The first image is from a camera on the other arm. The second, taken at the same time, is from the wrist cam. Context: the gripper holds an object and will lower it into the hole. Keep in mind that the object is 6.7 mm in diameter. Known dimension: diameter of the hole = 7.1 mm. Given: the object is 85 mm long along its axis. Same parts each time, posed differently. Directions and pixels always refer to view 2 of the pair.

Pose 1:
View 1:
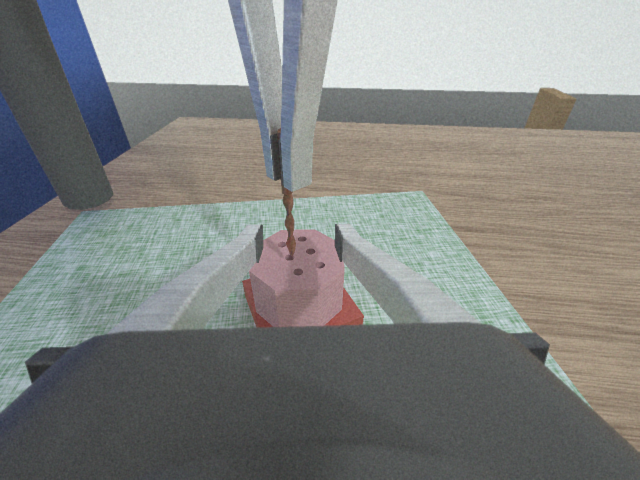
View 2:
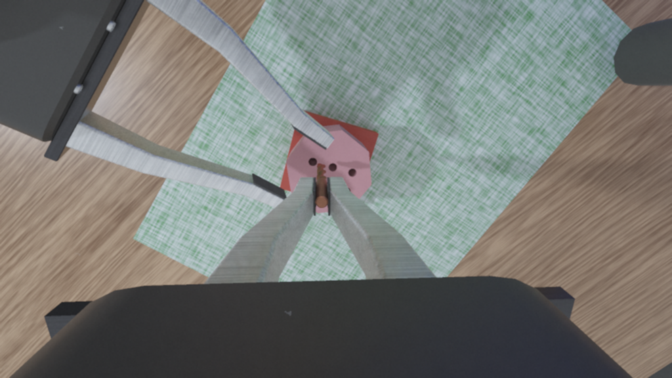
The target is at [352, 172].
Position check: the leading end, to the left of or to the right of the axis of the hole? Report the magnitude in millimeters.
26 mm left

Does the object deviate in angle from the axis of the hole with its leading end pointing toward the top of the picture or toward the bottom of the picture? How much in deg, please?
0°
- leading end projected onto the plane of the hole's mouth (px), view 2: [321, 162]
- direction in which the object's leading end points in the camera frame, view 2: [-0.06, -0.29, 0.95]

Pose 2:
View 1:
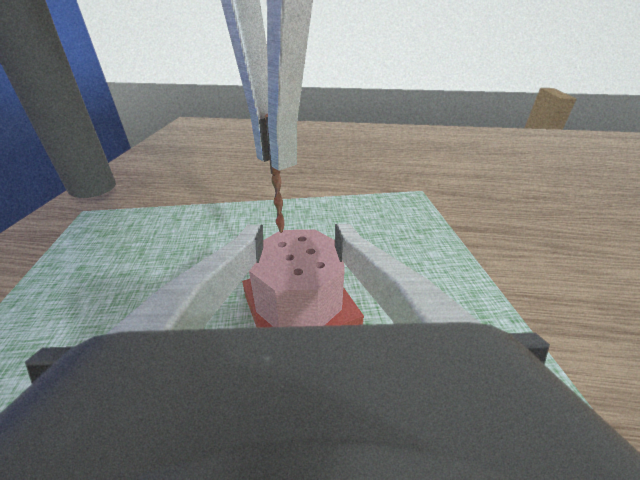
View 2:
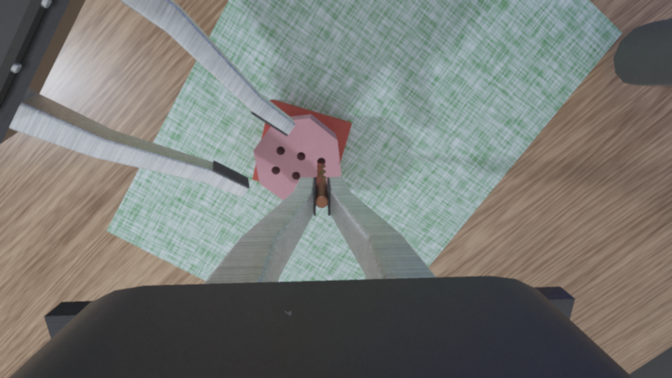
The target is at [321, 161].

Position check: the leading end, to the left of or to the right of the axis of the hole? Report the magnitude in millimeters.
0 mm

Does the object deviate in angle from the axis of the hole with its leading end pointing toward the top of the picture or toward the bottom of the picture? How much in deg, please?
0°
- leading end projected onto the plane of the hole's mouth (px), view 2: [321, 161]
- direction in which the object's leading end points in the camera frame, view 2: [-0.06, -0.29, 0.95]

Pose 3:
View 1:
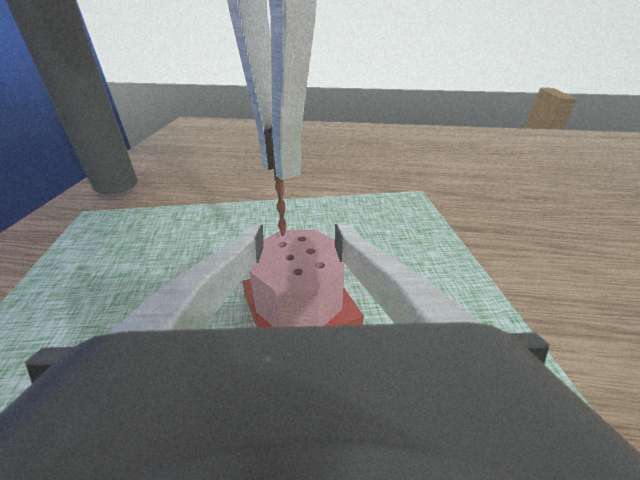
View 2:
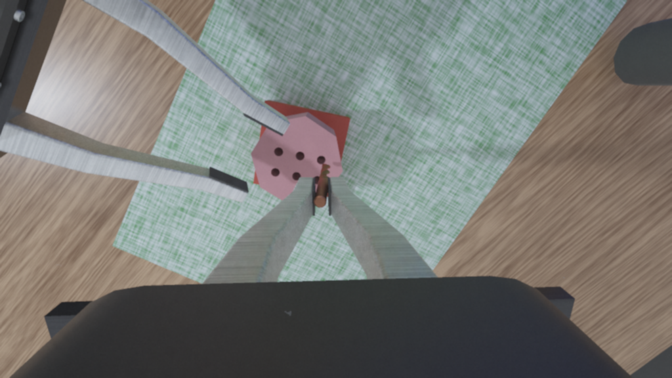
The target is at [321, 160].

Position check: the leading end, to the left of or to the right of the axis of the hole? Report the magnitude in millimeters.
4 mm right

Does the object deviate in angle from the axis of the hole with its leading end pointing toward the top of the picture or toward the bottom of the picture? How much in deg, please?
1° down
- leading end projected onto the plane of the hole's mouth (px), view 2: [326, 164]
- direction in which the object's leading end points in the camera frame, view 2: [-0.01, -0.29, 0.96]

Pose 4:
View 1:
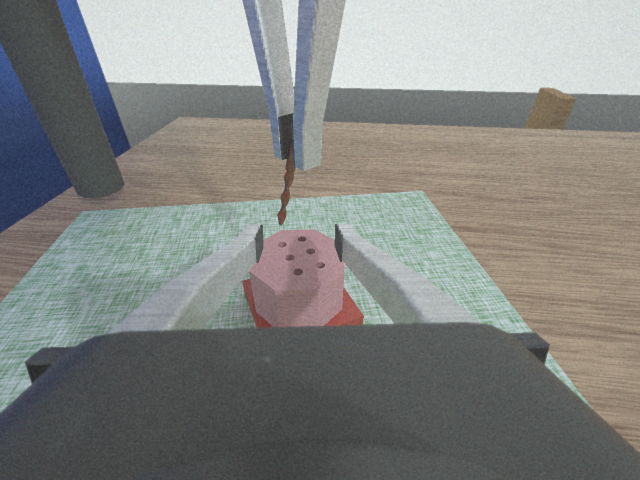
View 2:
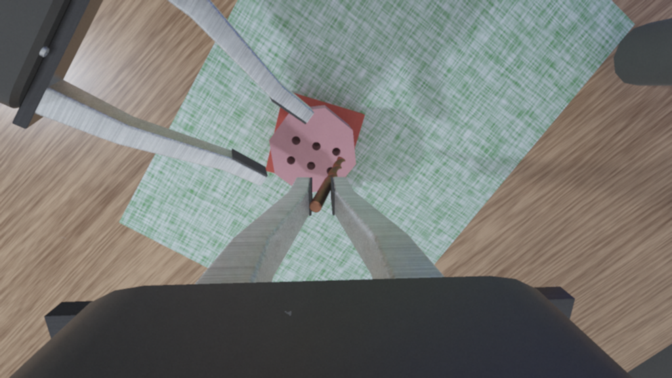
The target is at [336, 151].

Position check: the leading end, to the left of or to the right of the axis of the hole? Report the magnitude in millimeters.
3 mm right

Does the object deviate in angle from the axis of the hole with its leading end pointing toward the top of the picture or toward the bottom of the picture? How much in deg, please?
5° up
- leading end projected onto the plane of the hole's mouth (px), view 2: [340, 154]
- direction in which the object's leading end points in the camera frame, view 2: [0.17, -0.38, 0.91]

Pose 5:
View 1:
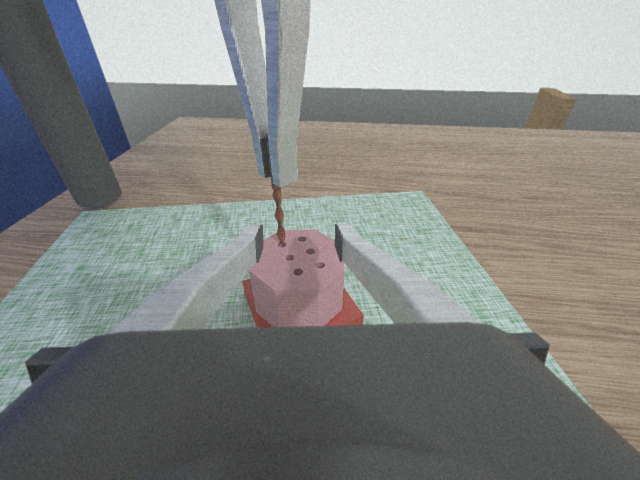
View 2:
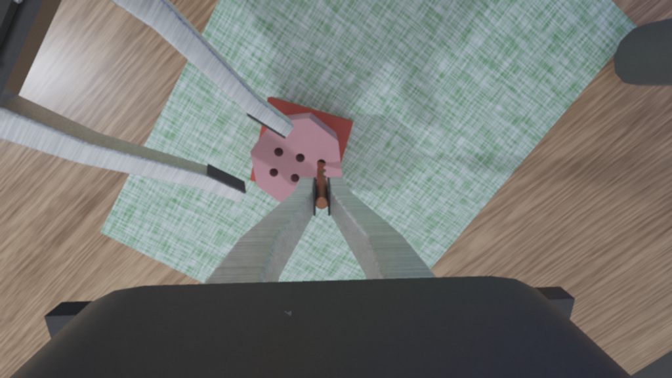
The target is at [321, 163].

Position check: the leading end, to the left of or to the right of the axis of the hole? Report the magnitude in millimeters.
0 mm

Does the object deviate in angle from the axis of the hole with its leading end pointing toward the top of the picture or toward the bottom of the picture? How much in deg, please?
0°
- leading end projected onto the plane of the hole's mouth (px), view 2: [321, 163]
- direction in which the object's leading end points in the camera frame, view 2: [-0.06, -0.31, 0.95]
